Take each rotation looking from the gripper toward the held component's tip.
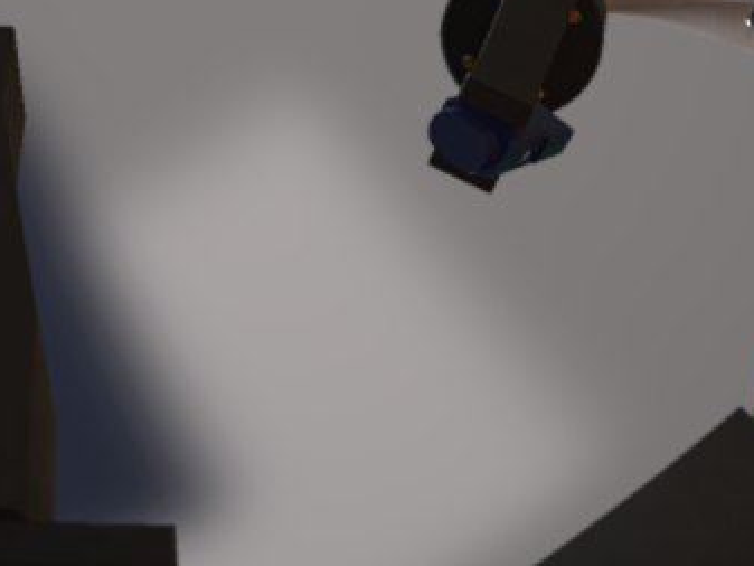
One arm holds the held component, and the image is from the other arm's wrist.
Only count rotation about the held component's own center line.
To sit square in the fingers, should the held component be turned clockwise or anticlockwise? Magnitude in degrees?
6° clockwise
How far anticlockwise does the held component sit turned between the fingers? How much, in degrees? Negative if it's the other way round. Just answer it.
6
